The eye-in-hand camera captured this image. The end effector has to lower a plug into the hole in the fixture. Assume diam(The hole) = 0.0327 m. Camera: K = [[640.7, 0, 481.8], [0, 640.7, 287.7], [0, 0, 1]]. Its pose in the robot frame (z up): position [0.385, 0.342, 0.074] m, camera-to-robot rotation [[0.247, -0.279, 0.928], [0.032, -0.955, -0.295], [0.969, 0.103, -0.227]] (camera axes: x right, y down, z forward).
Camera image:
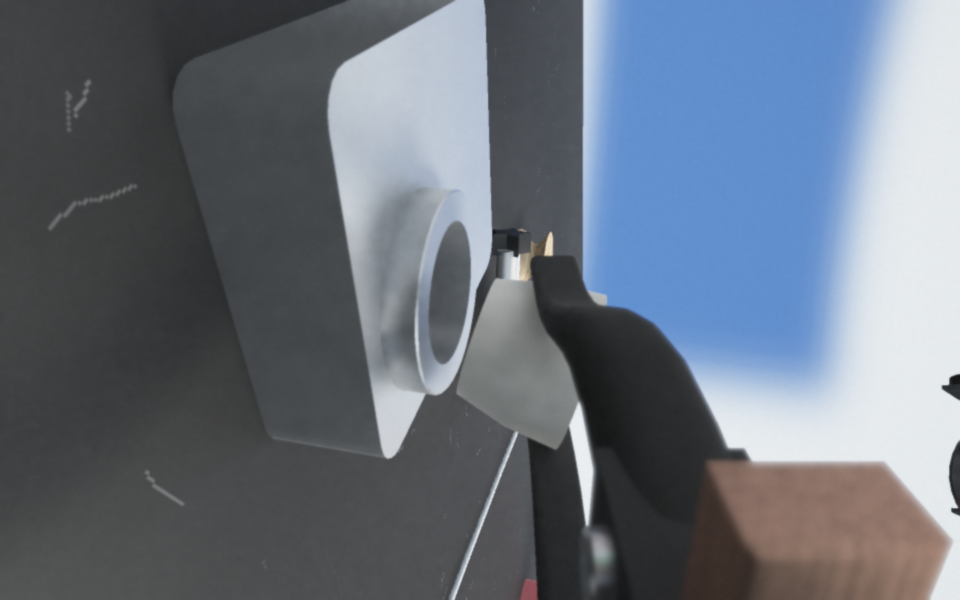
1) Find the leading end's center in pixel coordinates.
(477, 336)
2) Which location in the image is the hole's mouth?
(451, 292)
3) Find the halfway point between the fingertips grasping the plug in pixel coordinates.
(548, 339)
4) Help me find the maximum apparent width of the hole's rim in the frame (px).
144 px
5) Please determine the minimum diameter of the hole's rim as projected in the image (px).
39 px
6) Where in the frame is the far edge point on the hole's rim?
(469, 296)
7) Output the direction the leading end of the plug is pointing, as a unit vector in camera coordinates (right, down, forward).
[-0.94, -0.32, 0.09]
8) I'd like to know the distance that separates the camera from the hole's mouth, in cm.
14.5 cm
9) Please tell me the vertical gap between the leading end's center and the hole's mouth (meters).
0.0081 m
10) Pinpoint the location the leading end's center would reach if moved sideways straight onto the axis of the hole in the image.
(486, 296)
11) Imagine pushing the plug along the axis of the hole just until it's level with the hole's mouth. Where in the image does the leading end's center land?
(441, 331)
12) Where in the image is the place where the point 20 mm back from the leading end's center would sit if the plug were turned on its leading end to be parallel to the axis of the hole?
(569, 347)
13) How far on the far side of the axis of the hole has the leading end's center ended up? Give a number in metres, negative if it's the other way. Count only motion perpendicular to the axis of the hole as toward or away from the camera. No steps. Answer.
-0.0047
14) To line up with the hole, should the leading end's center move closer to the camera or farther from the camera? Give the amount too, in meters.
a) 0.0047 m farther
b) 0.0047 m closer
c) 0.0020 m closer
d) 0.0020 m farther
a
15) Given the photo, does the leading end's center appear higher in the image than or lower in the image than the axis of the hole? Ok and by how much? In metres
Lower, 0.0089 m
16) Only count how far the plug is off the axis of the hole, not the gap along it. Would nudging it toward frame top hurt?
No
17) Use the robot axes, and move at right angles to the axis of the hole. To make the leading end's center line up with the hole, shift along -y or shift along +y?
+y
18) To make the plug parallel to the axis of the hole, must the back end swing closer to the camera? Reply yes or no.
Yes
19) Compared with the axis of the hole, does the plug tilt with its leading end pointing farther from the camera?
No
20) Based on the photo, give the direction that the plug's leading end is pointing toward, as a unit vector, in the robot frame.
[-0.07, 0.25, -0.97]
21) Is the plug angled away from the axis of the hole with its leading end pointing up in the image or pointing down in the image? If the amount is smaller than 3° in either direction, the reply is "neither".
Up
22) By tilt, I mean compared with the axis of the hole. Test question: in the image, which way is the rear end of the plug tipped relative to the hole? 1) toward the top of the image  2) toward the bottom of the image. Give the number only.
2
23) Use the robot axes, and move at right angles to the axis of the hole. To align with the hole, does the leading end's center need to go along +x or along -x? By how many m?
+x, 0.0075 m
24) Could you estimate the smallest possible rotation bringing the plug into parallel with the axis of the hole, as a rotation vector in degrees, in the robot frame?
[-14, -4, 0]
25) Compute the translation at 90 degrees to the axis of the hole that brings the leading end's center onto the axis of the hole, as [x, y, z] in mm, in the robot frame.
[7.5, 6.7, 0.0]
